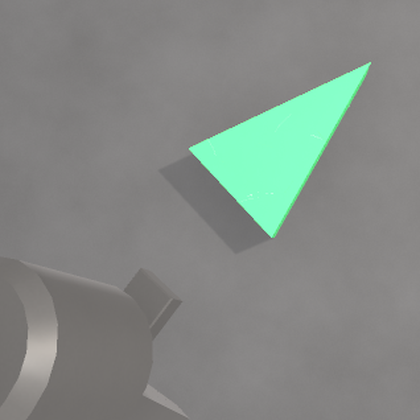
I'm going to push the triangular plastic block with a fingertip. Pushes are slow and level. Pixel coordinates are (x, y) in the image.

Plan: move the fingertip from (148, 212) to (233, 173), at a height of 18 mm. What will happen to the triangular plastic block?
It slides along with almost no turn.
